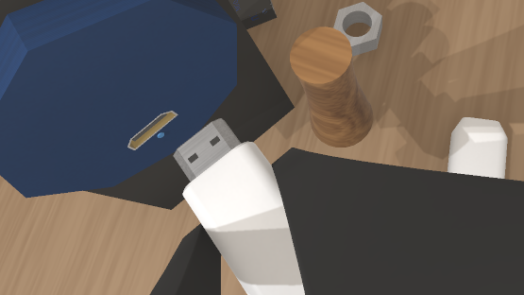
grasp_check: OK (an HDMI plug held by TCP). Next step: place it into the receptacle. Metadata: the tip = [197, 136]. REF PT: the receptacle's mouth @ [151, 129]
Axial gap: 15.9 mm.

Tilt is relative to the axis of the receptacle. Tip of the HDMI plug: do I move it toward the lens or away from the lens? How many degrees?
Away from the lens, 6.5°
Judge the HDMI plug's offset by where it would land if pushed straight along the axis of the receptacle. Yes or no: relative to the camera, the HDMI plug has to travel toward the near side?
No
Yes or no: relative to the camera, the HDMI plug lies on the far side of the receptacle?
No
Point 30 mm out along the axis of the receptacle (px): [210, 219]
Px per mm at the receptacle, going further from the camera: 1.9
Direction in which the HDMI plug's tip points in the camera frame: [-0.59, -0.75, 0.29]
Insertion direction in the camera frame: [-0.59, -0.70, 0.40]
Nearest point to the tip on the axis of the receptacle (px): [181, 174]
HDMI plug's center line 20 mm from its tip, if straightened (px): [246, 205]
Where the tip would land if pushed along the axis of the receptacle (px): [163, 89]
